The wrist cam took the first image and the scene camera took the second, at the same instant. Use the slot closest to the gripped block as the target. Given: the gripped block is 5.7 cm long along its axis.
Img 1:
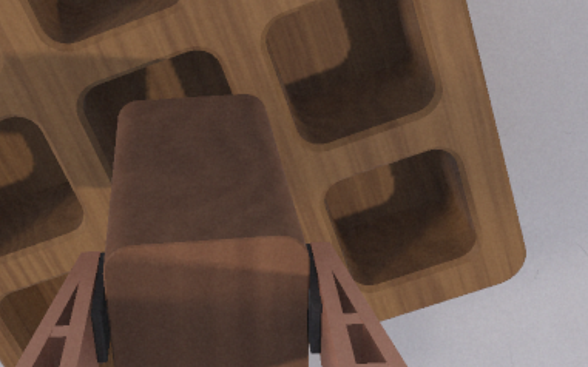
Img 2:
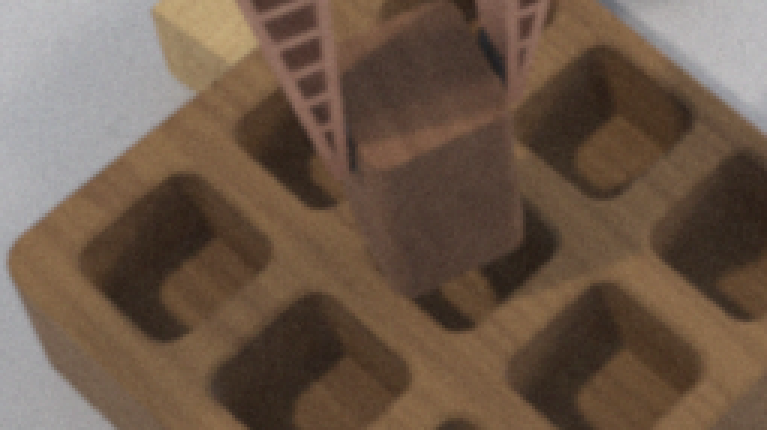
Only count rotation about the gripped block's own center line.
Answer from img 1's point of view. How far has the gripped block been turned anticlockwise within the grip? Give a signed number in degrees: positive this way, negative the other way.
0
